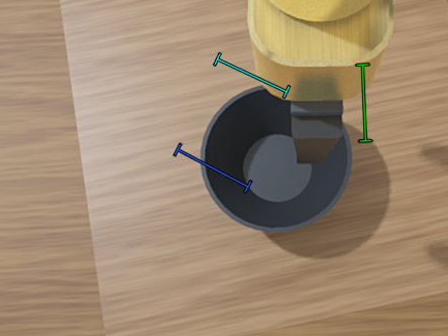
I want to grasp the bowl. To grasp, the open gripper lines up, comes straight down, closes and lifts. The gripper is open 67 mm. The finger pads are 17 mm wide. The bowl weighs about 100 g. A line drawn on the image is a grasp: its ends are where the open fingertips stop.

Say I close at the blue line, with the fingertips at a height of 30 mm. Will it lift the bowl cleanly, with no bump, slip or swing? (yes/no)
no
